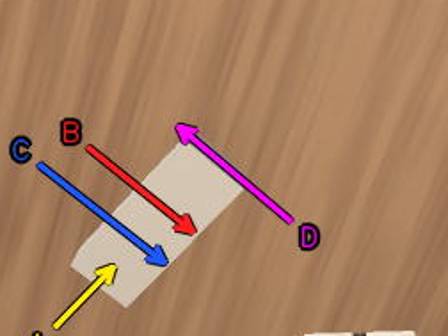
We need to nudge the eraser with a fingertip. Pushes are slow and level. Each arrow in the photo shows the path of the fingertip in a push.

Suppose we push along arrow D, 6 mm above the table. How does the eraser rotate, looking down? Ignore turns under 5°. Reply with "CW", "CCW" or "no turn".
CCW
